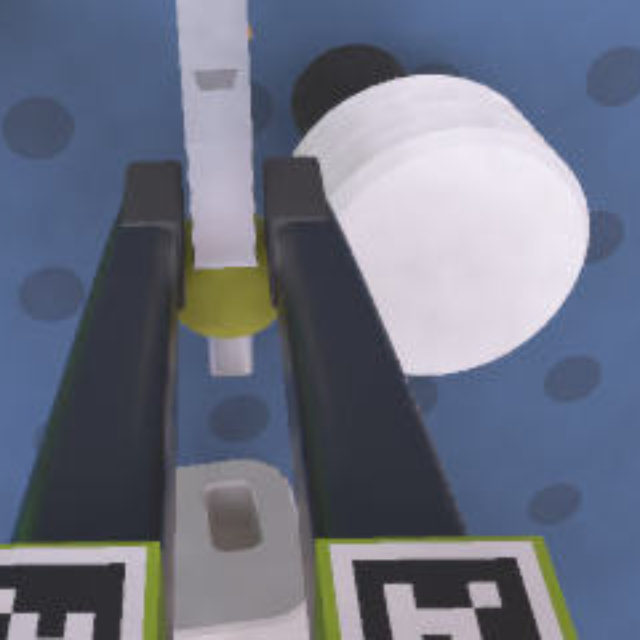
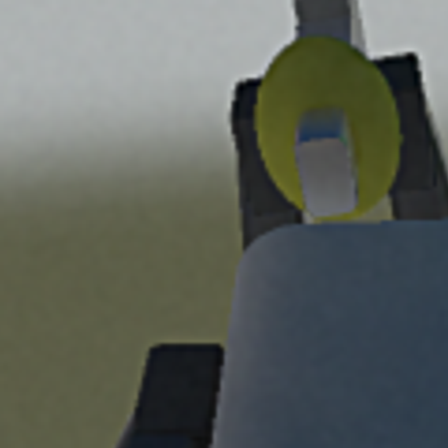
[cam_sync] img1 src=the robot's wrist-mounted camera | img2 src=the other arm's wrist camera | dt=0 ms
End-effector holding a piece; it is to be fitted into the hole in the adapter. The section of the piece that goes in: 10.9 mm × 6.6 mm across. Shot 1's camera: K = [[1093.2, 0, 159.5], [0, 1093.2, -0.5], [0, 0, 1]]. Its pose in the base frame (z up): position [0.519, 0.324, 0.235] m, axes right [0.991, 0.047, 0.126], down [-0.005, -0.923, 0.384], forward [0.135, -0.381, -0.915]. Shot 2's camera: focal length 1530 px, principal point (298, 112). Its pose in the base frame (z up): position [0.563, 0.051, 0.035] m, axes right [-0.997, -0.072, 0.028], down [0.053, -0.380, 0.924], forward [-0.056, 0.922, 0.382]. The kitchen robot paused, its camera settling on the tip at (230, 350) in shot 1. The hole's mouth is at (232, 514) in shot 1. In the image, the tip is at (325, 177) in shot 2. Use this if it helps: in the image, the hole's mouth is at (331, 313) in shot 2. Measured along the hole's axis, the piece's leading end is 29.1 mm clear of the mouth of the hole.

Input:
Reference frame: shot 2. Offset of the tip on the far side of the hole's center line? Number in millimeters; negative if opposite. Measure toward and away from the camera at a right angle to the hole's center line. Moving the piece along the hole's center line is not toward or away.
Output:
-1.9
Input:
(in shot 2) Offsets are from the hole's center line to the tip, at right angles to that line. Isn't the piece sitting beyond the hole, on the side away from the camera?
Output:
No
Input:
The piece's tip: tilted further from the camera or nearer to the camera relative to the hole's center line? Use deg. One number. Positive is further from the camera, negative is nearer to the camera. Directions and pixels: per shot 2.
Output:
1
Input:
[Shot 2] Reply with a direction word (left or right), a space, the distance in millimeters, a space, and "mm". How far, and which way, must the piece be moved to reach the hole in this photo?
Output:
right 1.0 mm
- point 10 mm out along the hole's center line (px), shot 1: (230, 464)
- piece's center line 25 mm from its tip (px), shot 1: (222, 199)
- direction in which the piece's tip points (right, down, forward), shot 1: [0.07, 0.93, 0.37]
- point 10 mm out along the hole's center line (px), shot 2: (332, 267)
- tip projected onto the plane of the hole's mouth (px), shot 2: (321, 296)
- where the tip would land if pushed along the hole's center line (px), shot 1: (236, 502)
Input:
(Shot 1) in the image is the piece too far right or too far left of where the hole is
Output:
too far right
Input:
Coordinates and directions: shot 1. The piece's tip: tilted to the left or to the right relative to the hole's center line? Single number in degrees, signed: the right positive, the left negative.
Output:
1
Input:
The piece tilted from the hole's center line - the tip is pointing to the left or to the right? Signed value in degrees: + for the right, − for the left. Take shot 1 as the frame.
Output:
1
